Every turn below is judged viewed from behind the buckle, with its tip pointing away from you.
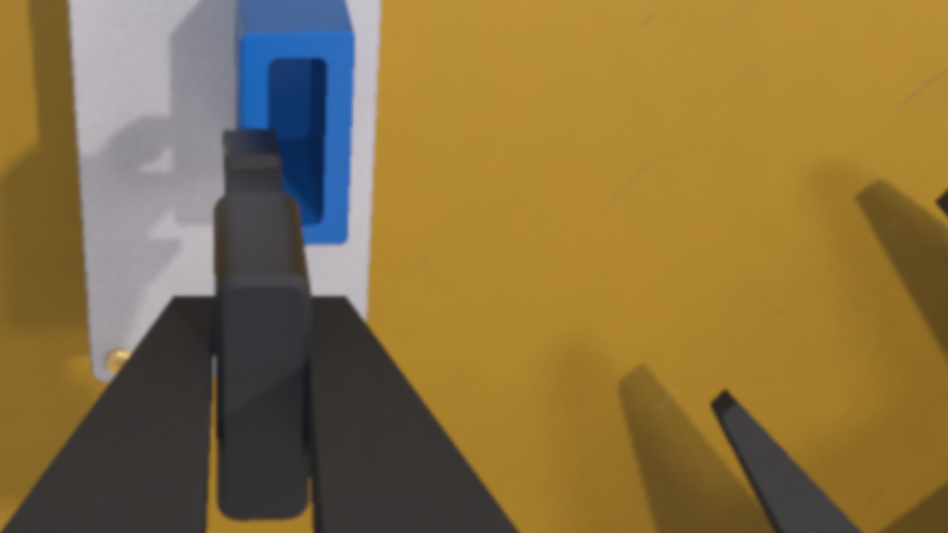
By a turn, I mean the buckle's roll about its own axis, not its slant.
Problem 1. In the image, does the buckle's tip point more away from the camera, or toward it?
away

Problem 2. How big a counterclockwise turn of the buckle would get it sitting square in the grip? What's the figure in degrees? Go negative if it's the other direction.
0
